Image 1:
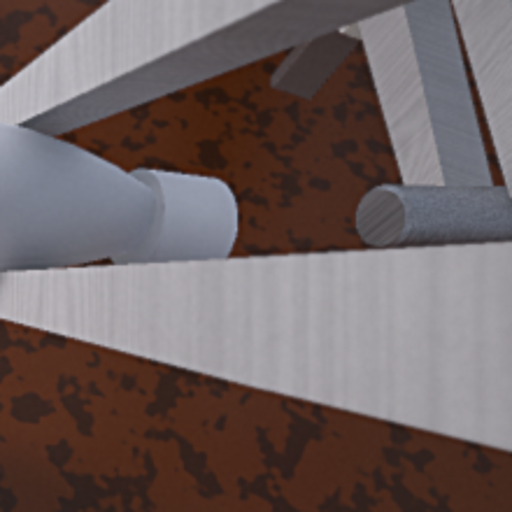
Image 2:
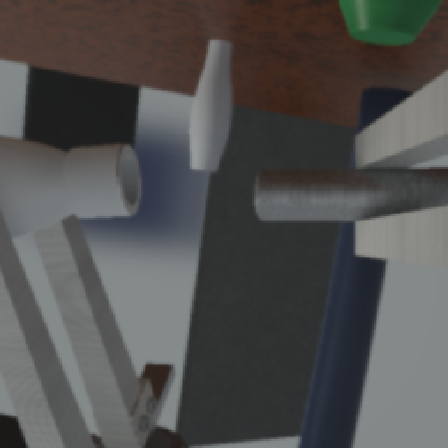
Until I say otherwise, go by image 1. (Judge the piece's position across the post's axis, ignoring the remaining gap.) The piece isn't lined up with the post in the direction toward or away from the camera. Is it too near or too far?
Too far
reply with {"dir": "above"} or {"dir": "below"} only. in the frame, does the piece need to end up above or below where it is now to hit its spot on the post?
{"dir": "above"}
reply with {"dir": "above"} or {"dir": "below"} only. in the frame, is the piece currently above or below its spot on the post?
{"dir": "below"}
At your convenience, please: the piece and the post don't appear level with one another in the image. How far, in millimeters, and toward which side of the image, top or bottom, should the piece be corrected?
Toward the top, 2 mm
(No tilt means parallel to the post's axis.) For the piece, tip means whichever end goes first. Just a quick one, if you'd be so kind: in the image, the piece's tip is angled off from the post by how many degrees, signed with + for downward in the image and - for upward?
+6°
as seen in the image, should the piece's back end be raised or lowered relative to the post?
it should be lowered.
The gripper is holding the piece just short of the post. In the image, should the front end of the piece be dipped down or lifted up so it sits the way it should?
up
